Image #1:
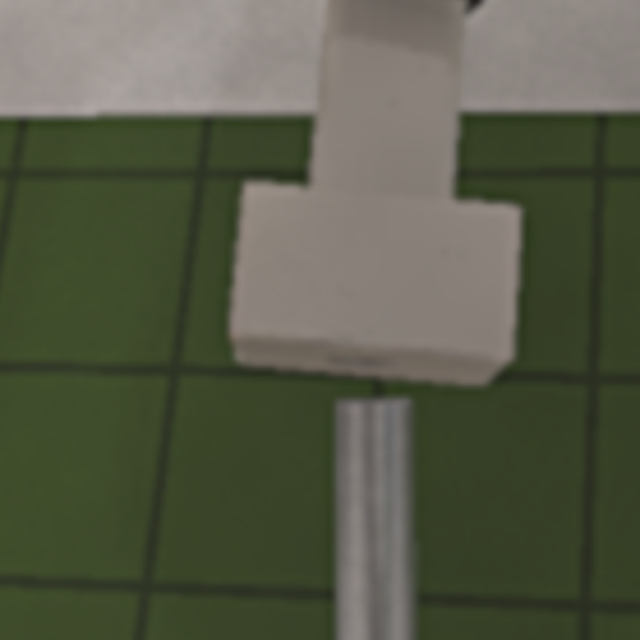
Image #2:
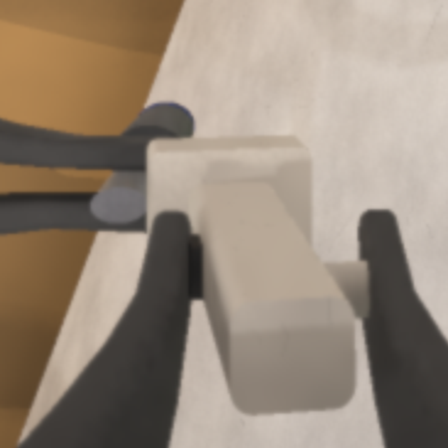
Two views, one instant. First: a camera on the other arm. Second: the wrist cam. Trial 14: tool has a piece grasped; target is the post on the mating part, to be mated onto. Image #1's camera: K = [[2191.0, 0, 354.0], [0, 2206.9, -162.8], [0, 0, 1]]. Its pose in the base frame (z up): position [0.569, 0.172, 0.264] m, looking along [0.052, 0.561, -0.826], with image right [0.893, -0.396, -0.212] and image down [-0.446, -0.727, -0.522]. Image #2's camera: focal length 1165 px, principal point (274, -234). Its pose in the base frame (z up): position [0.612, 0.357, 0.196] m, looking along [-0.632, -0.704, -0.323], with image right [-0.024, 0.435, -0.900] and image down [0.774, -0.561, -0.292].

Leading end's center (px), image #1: (366, 363)
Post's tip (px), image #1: (374, 401)
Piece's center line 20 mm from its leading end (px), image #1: (392, 35)
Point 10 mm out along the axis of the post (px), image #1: (372, 212)
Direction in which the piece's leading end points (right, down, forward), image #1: [-0.08, 0.95, -0.31]
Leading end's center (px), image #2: (224, 203)
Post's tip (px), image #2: (119, 205)
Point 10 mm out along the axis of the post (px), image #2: (112, 217)
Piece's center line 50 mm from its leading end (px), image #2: (289, 348)
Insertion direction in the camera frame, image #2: [-0.05, 0.23, 0.97]
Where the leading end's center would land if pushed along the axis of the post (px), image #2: (223, 201)
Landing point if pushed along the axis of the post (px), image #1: (366, 392)

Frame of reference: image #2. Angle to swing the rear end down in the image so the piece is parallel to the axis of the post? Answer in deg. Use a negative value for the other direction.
-5.3

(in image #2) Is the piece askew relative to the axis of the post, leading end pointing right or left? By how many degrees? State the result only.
Left, 5.9 deg

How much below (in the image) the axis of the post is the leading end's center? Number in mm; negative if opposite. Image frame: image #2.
-0.3

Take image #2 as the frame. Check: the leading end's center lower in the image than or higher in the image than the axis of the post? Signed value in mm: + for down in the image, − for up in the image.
-0.3

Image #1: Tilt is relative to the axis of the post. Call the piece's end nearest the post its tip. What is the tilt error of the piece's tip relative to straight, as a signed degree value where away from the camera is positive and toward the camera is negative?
-6.0°

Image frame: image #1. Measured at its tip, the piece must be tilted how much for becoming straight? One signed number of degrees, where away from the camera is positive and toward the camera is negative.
+6.0°
